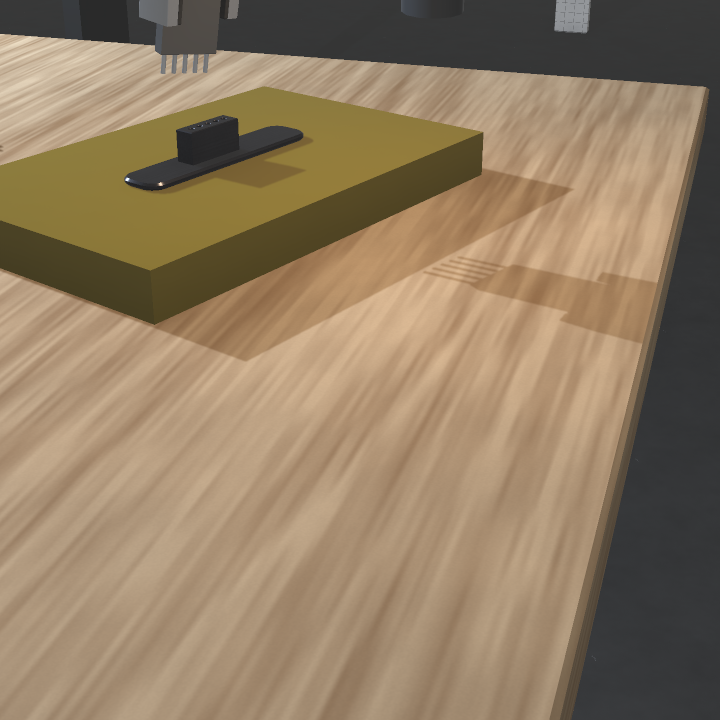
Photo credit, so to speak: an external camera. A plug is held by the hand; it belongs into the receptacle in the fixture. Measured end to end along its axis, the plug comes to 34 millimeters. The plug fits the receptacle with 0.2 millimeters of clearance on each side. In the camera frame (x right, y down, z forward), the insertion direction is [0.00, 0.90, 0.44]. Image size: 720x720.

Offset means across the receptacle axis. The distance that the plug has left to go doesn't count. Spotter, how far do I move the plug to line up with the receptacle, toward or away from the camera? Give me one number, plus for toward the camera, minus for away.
+6.4 mm

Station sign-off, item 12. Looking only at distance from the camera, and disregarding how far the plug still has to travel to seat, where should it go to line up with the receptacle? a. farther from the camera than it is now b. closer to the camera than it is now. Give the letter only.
b

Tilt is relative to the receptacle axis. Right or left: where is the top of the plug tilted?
right

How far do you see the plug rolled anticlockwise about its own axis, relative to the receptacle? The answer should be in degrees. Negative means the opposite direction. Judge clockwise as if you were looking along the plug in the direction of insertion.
-19

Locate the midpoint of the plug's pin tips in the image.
[184, 72]

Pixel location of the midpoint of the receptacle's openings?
[207, 123]

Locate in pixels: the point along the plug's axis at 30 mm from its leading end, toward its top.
[189, 3]

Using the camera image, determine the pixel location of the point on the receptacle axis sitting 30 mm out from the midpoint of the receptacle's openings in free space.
[203, 55]

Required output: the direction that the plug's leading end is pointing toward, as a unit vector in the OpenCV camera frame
[-0.14, 0.88, 0.45]

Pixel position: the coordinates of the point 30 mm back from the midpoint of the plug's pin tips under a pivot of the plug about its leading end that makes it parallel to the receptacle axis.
[180, 2]

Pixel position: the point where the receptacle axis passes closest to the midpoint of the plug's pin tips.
[204, 75]

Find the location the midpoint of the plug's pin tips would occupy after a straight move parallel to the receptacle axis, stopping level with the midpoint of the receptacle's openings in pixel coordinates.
[187, 120]
